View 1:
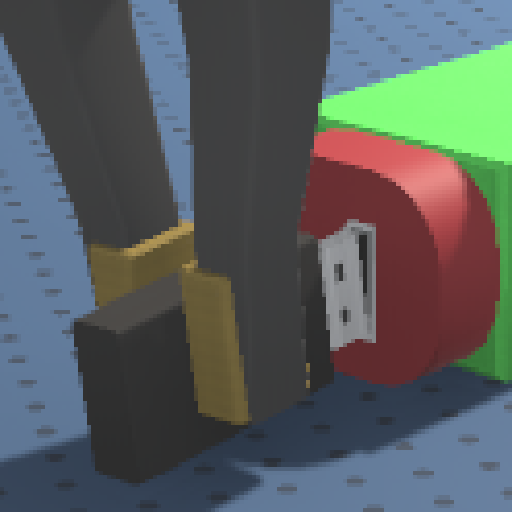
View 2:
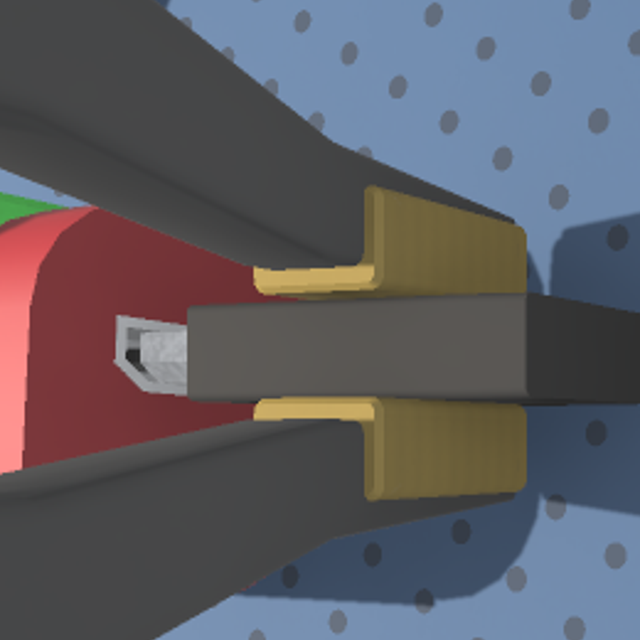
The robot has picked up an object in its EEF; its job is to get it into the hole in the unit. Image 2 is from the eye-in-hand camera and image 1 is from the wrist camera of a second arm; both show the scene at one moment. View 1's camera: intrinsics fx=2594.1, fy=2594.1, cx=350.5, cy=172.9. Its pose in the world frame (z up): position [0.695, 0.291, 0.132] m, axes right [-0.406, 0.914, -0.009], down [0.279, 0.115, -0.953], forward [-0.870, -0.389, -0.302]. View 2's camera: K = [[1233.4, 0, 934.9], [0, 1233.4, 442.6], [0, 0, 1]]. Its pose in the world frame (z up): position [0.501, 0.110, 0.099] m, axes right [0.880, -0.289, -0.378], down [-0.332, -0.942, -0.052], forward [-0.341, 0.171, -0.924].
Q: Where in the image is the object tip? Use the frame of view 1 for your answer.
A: (351, 279)
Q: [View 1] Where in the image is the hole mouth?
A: (356, 278)
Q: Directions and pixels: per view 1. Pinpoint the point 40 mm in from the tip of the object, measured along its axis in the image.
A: (129, 391)
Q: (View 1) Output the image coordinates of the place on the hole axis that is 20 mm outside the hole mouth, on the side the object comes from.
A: (249, 319)
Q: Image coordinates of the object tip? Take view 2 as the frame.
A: (202, 362)
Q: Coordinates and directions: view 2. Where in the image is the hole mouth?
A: (197, 361)
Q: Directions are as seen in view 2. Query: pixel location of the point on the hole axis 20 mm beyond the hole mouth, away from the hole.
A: (350, 354)
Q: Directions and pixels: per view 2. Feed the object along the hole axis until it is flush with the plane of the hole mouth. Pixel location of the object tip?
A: (197, 362)
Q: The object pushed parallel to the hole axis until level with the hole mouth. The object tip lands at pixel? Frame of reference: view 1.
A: (355, 278)
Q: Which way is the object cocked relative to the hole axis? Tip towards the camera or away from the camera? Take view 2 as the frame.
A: Towards
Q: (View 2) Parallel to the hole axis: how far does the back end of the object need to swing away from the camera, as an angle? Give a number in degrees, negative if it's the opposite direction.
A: -5
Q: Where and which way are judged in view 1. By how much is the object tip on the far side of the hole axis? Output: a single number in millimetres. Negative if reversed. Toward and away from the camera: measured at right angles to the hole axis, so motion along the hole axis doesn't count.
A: 0.0
